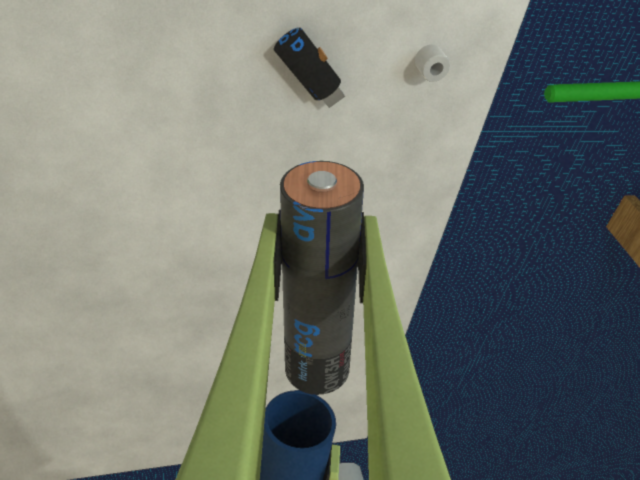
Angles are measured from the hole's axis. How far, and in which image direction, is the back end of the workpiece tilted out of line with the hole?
6° to the left
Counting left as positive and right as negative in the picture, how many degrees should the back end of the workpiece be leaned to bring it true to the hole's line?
-6°
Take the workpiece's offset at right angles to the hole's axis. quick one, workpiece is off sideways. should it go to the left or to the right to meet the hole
to the left
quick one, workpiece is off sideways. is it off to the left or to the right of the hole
to the right
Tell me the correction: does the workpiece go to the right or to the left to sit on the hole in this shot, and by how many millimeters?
To the left, 2.0 millimeters
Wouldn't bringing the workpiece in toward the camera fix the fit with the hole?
No
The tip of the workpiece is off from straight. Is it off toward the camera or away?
away
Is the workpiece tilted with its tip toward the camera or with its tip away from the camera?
It's tilted 4° with its tip away from the camera.
